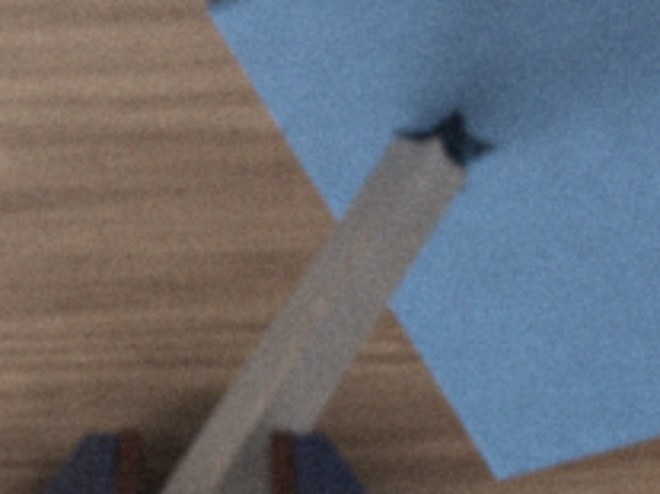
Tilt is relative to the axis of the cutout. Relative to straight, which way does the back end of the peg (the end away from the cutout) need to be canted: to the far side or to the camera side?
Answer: Camera side

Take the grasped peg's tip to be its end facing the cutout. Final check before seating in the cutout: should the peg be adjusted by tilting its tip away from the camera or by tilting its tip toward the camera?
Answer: It should be adjusted by tilting its tip 11° away from the camera.

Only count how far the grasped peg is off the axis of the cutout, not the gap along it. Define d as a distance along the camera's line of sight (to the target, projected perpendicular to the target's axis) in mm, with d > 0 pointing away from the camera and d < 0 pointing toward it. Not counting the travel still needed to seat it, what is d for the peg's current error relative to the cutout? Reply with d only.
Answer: -1.0

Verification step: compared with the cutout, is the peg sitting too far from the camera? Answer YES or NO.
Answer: NO

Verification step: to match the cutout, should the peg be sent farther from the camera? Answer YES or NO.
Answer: YES

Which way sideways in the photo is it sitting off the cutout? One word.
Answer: left

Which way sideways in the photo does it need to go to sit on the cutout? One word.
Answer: right

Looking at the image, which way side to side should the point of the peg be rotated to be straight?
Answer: Left

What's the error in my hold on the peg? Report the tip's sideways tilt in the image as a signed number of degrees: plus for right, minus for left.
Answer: 27°
